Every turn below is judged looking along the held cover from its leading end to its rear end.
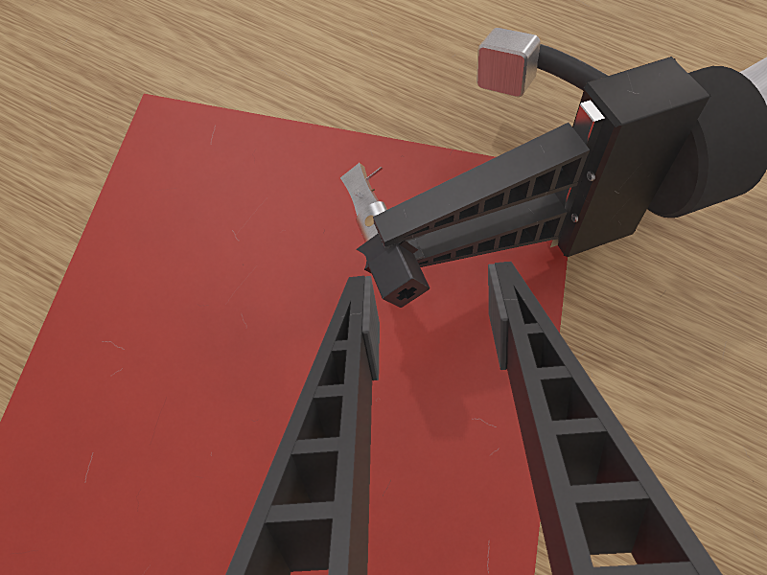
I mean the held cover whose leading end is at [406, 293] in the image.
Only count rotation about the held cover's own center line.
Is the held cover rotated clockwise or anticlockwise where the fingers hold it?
anticlockwise
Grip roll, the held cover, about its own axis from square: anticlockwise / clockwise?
anticlockwise
